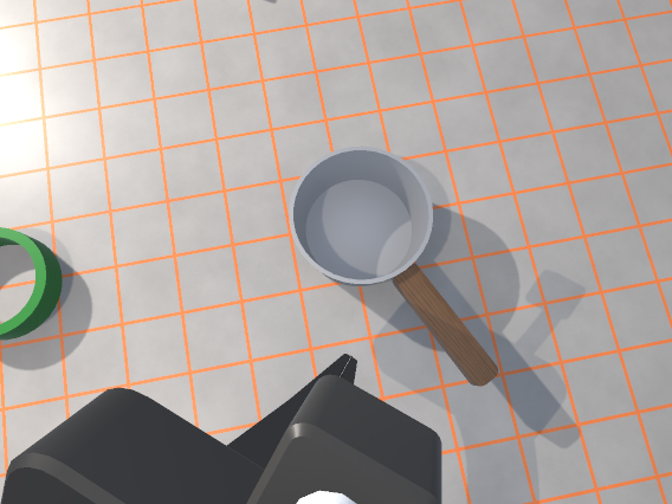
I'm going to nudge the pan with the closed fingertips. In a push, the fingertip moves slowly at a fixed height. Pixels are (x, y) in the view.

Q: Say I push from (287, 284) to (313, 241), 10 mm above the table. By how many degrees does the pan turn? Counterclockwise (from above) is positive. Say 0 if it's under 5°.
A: -9
